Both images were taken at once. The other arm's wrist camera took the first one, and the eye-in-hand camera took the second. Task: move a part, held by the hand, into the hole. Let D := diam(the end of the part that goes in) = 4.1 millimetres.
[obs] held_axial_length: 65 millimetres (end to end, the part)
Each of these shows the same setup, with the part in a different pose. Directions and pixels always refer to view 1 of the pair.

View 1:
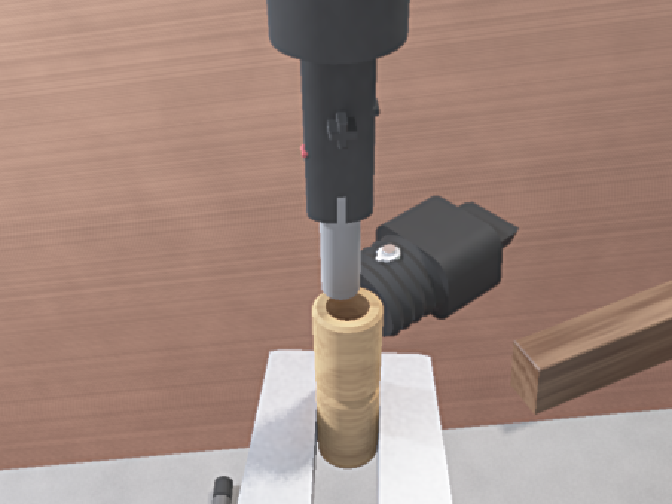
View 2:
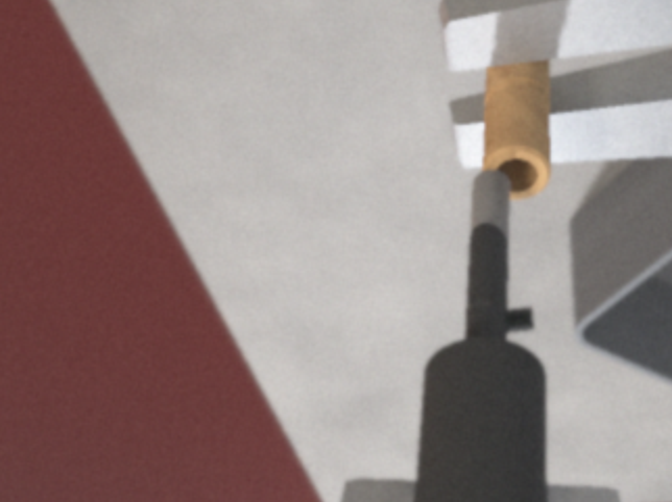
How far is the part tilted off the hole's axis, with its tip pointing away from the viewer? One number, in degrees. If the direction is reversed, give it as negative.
0
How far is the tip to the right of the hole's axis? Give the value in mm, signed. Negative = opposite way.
-0.7

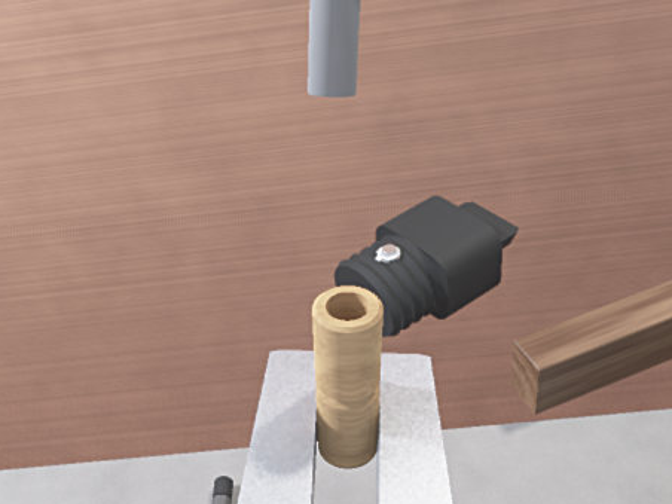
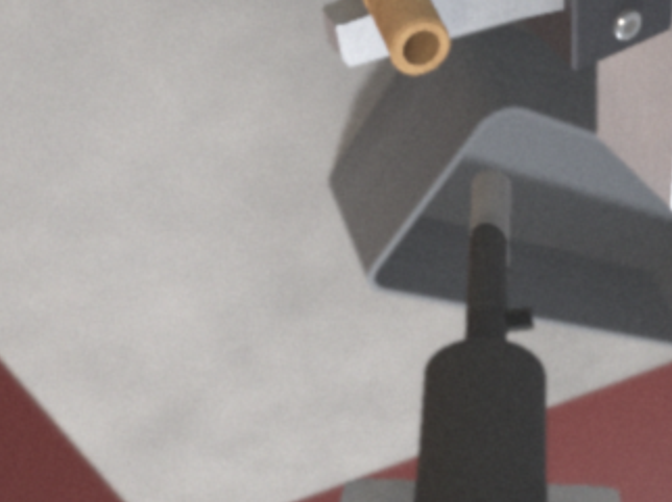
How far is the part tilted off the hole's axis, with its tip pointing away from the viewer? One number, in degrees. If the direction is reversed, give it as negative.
-20
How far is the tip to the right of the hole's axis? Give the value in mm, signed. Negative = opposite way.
-1.3

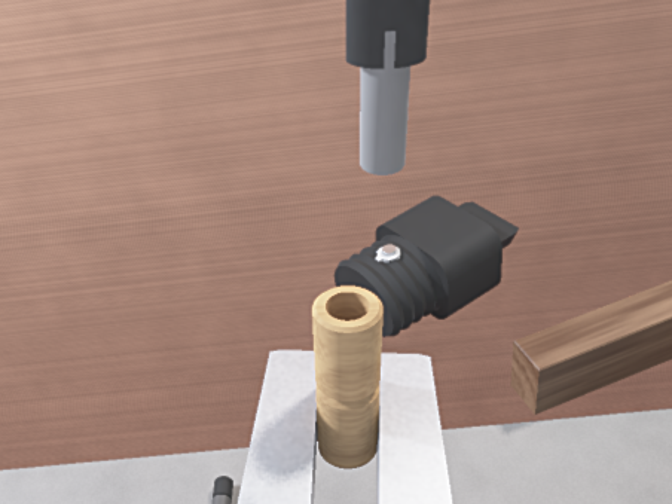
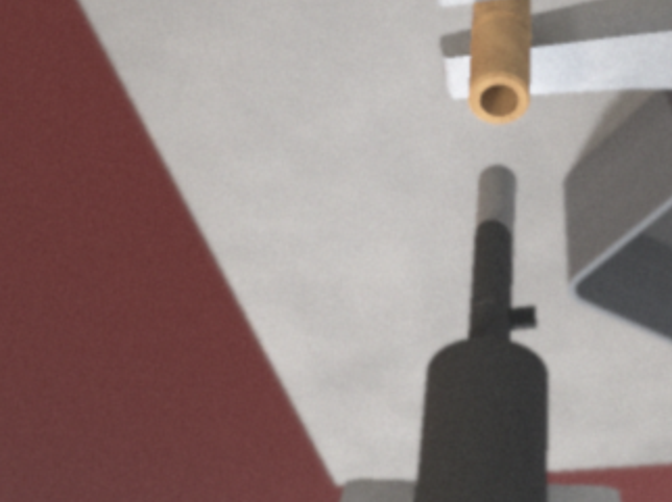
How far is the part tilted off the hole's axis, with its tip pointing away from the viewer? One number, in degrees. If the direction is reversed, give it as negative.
-1
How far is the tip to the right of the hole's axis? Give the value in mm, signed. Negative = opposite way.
3.1

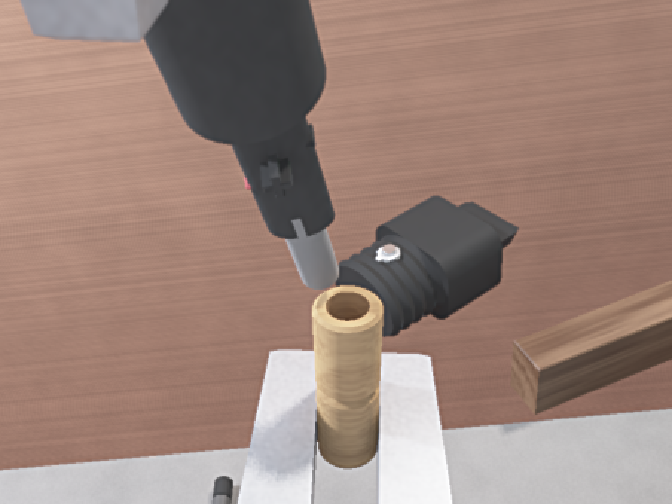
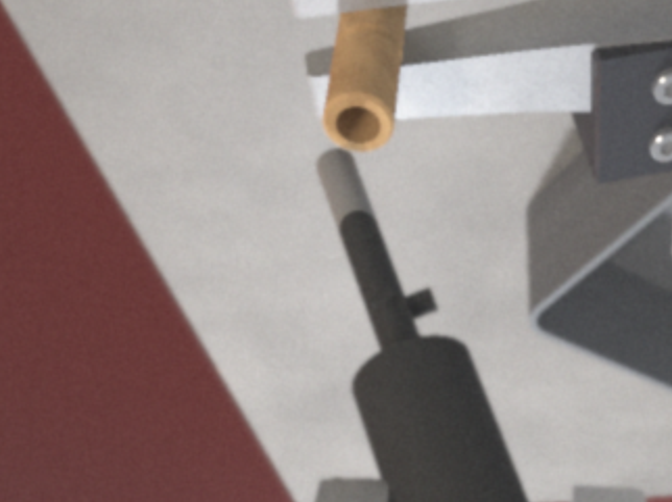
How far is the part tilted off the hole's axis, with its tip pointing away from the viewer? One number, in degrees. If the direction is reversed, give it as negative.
19
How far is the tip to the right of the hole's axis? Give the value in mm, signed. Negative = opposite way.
-2.8
